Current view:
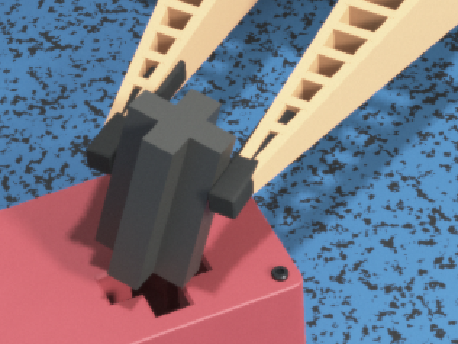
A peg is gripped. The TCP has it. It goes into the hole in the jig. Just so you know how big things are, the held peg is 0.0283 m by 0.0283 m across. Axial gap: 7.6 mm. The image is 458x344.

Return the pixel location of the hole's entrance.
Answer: [152, 272]
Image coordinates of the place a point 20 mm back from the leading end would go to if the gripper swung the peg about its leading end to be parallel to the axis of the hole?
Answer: [140, 204]
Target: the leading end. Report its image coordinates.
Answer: [146, 255]
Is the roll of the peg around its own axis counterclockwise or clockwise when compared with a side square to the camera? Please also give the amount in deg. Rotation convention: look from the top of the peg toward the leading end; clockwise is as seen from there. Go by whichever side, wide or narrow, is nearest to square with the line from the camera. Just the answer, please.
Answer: 19° clockwise
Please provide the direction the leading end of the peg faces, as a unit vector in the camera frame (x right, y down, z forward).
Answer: [-0.16, 0.83, 0.54]
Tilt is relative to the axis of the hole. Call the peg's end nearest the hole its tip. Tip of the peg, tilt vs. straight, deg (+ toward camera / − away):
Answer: 3°
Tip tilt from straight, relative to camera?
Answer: 3° toward the camera.
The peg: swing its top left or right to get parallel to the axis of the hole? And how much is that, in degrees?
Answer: 16° left
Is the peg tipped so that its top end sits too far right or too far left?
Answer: right
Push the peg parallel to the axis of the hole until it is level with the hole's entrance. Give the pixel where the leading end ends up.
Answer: [148, 274]
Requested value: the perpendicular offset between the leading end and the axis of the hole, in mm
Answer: 1
